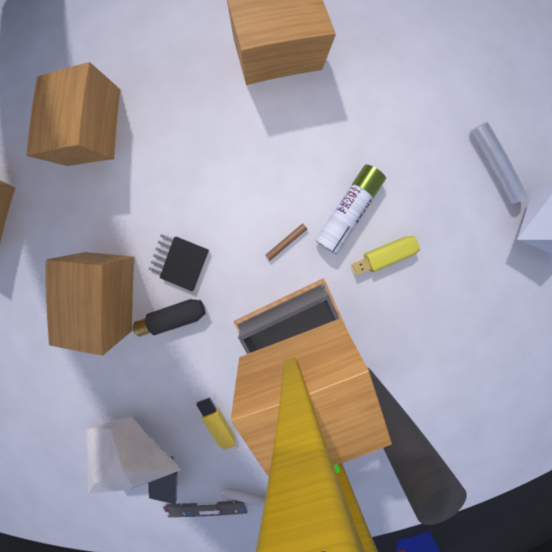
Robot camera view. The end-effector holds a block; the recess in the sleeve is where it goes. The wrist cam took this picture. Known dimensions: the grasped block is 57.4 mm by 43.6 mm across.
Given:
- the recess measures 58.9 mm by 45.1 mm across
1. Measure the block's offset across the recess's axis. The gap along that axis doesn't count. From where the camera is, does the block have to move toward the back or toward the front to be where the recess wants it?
back

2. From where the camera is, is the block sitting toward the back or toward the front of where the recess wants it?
front

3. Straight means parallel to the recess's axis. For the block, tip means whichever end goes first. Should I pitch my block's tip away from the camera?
Yes.

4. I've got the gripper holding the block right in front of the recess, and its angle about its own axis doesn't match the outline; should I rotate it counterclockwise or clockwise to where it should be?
Rotate it 4° counterclockwise.

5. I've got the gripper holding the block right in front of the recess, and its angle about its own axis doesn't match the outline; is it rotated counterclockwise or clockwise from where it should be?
It's rotated 4° clockwise from where it should be.

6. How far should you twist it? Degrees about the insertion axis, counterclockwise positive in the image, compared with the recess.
+4
